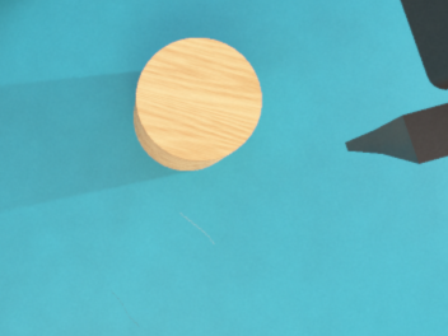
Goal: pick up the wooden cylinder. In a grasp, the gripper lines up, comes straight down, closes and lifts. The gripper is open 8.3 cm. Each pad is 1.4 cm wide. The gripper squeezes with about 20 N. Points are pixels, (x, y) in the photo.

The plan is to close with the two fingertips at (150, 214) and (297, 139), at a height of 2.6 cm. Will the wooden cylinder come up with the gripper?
No.
